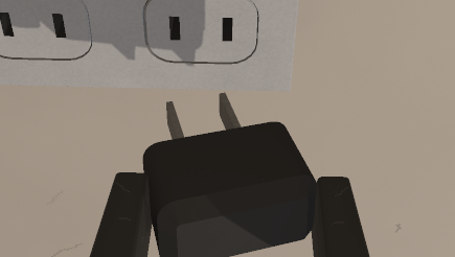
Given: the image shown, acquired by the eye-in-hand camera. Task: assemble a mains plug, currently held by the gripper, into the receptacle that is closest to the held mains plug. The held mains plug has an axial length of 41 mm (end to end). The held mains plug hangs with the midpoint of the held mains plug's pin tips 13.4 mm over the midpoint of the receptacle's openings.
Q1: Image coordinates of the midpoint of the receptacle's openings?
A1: (201, 29)
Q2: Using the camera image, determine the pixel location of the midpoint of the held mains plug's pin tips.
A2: (196, 107)
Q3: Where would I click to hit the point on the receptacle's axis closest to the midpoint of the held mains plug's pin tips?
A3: (197, 65)
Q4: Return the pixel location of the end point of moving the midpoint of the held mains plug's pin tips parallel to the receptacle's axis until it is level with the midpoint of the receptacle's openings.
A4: (199, 69)
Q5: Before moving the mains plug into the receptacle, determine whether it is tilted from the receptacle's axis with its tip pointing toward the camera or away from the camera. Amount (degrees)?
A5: Away, 11 degrees
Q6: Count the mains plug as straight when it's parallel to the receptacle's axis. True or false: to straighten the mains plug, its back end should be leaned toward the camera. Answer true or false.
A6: false
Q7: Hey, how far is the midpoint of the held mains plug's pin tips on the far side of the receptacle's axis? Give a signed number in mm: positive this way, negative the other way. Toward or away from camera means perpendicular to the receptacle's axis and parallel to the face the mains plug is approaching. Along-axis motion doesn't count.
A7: 13.2
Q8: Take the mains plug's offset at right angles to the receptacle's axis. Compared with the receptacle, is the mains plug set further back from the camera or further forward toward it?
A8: Further back
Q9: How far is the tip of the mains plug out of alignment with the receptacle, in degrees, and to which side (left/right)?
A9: 16 degrees, left
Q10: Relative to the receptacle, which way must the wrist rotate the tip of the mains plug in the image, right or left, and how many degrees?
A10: Right, 16 degrees
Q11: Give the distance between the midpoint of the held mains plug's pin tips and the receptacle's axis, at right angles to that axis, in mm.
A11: 13.2 mm
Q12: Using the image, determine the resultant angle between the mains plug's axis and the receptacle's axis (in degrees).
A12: 19 degrees
